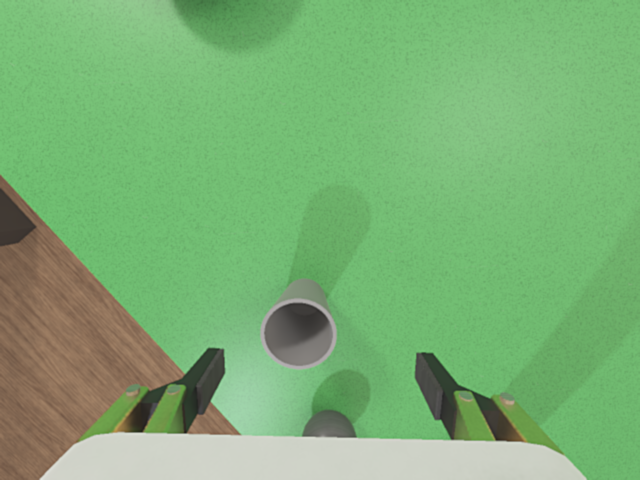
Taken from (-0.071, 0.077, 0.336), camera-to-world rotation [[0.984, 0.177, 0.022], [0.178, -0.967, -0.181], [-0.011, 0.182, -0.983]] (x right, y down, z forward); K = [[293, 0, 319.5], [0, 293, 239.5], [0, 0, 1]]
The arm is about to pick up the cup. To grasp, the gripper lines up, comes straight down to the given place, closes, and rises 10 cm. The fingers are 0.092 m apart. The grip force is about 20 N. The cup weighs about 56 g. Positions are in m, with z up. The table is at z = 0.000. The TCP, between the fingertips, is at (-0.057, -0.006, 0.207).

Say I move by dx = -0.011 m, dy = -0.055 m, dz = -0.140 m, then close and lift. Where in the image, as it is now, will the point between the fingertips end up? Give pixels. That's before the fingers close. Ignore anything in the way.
(300, 325)

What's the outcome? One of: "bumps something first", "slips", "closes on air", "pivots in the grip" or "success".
success

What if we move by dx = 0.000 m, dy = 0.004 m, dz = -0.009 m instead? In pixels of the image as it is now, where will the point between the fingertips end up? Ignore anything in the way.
(321, 345)

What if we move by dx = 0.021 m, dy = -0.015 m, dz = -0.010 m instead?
(353, 383)

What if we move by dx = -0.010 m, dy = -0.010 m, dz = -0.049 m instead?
(303, 329)

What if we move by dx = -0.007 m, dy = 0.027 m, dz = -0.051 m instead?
(318, 276)

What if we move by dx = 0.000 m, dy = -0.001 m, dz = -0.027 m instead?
(320, 336)

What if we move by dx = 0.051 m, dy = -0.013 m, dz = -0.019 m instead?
(405, 378)

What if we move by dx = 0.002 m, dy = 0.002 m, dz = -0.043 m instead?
(324, 320)

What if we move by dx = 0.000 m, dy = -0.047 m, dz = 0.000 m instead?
(303, 443)
